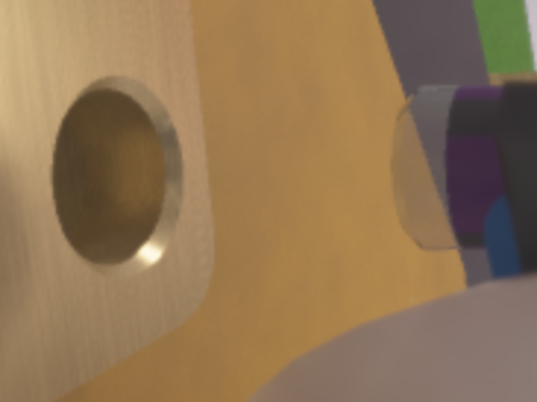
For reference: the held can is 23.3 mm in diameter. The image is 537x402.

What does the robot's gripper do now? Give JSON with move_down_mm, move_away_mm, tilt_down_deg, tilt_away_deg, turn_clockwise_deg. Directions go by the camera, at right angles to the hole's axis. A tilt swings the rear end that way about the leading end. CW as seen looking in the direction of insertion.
{"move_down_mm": 0.4, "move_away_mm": -0.1, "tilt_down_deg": 0, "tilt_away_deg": 0, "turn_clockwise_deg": 0}
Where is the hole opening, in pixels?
(125, 176)
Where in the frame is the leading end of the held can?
(412, 169)
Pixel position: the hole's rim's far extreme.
(177, 175)
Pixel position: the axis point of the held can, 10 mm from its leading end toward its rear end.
(482, 167)
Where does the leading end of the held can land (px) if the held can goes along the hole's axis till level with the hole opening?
(126, 173)
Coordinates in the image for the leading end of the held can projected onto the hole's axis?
(412, 172)
